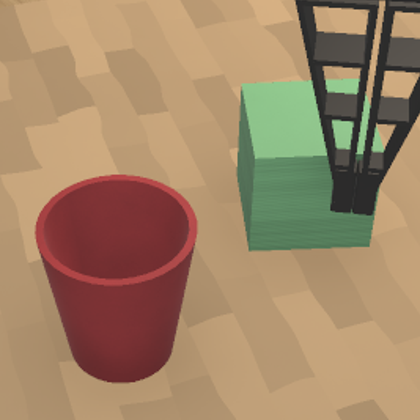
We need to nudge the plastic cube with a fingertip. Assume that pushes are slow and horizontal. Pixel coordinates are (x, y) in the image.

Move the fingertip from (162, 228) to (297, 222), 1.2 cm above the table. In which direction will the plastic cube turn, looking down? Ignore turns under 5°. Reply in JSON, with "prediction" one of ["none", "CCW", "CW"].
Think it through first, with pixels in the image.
In the image, it goes mostly right.
The center of mass is at (305, 164). Projected to the push's height, it's at (302, 191).
The push's line passes below the center of mass.
Pushing right, below the center of mass, turns it counterclockwise.
Answer: {"prediction": "CCW"}
